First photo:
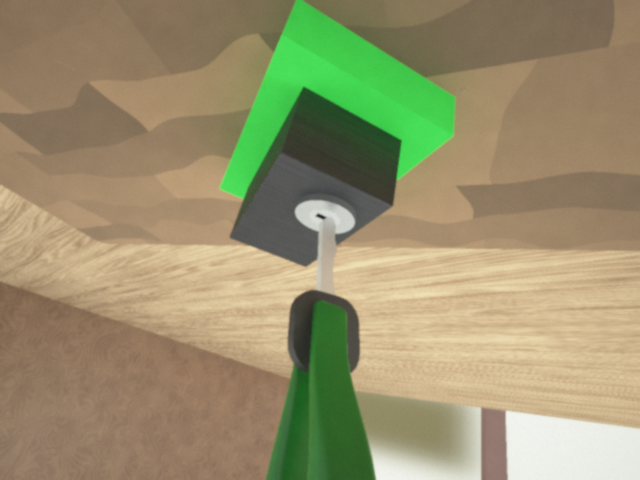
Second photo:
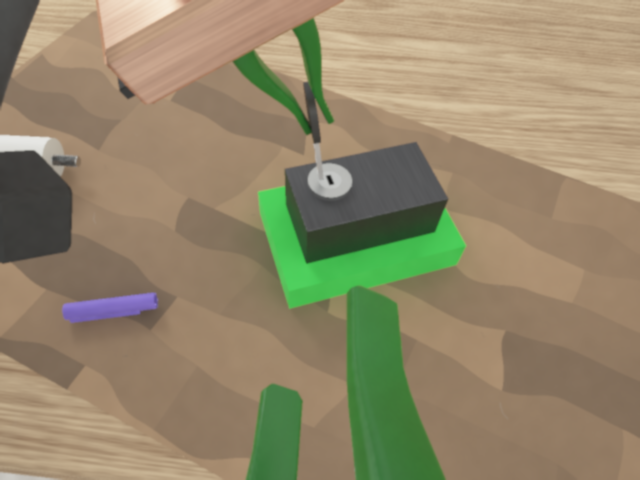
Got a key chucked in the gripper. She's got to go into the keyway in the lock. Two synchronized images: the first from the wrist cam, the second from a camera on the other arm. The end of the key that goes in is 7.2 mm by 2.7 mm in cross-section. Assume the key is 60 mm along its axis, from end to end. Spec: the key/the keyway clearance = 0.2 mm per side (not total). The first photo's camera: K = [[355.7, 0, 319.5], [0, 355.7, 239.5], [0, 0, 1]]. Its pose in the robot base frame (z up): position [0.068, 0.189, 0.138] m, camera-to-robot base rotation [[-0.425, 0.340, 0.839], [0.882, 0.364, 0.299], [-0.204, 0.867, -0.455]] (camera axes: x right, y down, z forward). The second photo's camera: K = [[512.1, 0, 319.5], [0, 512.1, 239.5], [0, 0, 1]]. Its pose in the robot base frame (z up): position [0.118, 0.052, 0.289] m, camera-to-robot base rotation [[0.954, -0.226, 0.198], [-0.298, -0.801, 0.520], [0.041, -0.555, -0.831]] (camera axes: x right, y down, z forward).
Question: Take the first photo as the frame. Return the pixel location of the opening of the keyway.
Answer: [324, 218]

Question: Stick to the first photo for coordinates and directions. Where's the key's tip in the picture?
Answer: [328, 218]

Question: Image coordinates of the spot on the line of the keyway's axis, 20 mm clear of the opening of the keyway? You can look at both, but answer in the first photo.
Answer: [314, 260]

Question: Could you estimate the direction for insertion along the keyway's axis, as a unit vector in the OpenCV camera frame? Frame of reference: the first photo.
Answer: [0.20, -0.87, 0.45]

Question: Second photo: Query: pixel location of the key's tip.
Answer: [321, 178]

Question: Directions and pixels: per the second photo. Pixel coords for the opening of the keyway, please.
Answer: [330, 180]

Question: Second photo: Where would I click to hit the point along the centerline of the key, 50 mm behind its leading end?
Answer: [311, 106]

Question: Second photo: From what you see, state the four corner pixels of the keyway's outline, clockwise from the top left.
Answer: [325, 175], [330, 174], [334, 184], [329, 185]

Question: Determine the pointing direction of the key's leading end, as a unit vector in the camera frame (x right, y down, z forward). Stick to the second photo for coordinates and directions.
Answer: [0.10, 0.63, 0.77]

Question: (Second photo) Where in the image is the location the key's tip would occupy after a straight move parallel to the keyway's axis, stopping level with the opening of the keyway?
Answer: [320, 182]

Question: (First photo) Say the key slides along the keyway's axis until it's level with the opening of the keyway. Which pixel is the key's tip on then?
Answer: [330, 212]

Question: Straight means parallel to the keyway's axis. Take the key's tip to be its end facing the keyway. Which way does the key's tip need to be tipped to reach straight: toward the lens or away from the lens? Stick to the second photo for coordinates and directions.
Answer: Away from the lens, by 5°.

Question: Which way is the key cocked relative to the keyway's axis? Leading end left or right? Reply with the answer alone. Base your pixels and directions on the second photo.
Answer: Right

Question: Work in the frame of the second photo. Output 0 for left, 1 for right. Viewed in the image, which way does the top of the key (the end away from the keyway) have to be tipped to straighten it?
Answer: 1

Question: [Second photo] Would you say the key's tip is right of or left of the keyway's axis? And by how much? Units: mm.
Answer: Left, 5.2 mm

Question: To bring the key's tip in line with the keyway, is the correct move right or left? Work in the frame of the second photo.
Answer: Right

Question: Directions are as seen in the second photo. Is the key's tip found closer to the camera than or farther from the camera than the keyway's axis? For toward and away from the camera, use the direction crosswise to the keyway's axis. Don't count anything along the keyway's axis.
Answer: Closer

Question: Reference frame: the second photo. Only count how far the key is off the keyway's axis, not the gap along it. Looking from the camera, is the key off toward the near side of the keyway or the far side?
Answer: Near side

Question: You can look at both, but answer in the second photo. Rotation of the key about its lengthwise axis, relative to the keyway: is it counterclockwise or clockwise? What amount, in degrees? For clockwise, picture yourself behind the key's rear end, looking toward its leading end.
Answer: Clockwise, 8°

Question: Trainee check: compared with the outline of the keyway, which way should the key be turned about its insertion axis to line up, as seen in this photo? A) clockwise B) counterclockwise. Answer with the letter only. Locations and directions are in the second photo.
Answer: B
